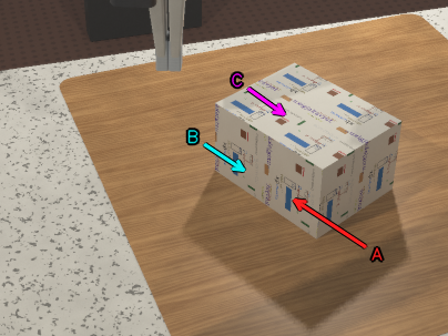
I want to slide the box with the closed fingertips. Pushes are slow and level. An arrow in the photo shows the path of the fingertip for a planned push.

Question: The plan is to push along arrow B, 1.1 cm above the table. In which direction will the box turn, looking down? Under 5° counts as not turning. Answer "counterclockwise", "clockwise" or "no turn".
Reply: counterclockwise
